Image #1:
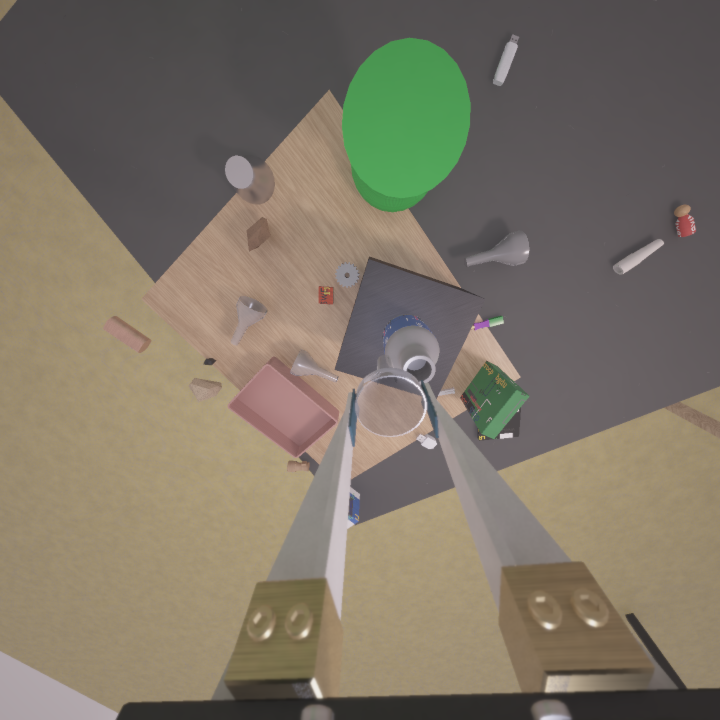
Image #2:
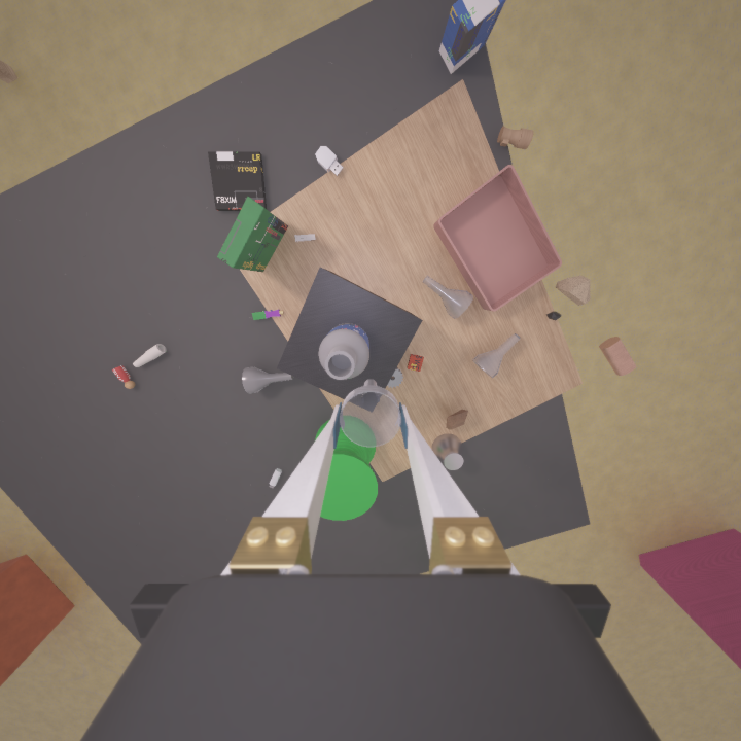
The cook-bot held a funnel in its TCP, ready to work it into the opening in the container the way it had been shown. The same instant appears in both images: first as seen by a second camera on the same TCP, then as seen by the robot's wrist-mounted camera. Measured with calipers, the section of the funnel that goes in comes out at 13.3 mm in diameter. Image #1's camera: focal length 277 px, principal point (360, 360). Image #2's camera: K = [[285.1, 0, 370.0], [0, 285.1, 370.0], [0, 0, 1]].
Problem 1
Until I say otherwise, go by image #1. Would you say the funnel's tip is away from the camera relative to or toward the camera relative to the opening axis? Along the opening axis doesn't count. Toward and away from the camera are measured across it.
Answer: Toward
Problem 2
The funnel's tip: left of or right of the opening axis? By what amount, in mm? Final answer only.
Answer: 23.6 mm left
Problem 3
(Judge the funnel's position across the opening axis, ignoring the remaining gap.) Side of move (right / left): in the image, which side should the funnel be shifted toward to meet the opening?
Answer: Right
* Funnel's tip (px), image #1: (384, 361)
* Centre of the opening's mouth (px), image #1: (419, 370)
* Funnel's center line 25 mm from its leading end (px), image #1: (386, 375)
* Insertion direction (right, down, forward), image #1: [0.03, -0.38, 0.93]
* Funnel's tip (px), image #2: (370, 385)
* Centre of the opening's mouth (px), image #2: (339, 365)
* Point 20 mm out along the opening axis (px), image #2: (337, 372)
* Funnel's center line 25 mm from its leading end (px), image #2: (370, 396)
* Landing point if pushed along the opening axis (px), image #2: (370, 382)
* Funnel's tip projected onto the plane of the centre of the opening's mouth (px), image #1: (384, 357)
